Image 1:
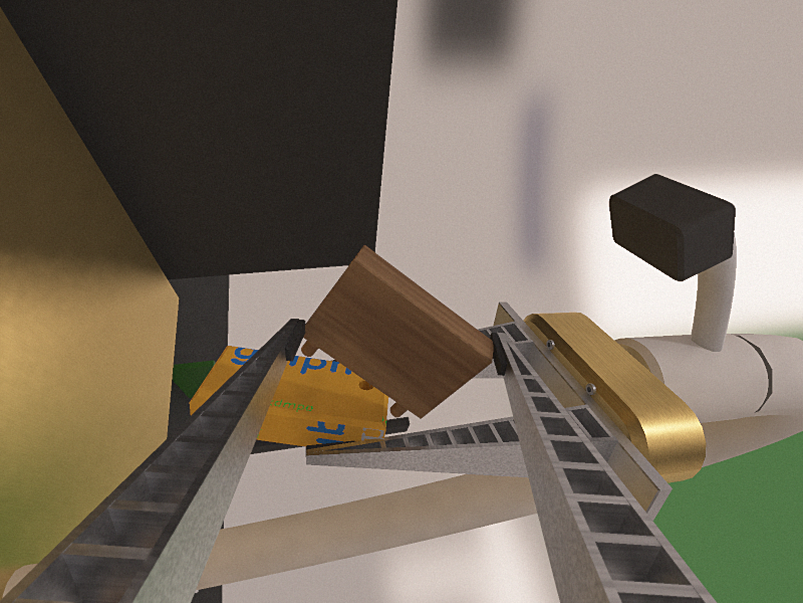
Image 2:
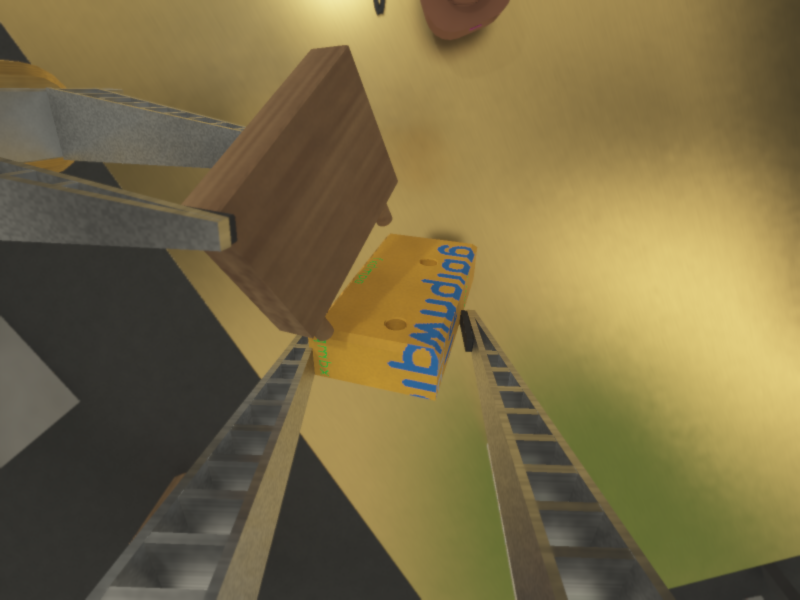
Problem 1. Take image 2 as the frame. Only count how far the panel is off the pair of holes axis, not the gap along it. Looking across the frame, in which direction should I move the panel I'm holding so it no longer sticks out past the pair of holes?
To the right.

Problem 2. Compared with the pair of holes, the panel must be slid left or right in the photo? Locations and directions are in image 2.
Right

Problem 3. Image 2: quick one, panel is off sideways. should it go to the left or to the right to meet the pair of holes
to the right

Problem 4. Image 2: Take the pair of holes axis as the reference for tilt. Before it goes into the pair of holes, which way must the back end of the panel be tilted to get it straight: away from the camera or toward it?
The back end must be tilted 22° away from the camera.

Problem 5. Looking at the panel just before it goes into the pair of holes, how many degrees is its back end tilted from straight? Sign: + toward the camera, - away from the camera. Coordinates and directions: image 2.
+22°

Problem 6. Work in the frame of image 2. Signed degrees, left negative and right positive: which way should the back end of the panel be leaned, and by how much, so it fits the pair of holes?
+18°

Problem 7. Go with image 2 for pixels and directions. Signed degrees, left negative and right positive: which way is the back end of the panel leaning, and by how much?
-18°

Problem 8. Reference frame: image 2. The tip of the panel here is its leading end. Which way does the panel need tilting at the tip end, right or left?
Left

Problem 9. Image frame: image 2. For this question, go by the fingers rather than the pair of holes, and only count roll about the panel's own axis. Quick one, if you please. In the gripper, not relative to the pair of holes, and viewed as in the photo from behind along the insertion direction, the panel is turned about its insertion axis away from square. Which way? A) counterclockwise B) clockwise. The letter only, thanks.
B

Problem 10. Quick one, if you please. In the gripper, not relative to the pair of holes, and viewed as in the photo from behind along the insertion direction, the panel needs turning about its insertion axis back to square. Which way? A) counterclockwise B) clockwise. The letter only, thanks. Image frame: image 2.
A

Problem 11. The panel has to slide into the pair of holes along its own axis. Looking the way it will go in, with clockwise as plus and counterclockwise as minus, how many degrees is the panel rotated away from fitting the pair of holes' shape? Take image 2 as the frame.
+9°

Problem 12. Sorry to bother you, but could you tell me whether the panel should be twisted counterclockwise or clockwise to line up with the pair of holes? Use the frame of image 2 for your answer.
Counterclockwise

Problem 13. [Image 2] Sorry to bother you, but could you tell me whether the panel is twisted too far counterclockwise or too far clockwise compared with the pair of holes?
Clockwise

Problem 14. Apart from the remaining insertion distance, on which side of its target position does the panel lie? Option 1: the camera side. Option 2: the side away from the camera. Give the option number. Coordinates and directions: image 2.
1

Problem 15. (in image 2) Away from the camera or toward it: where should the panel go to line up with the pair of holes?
Away from it
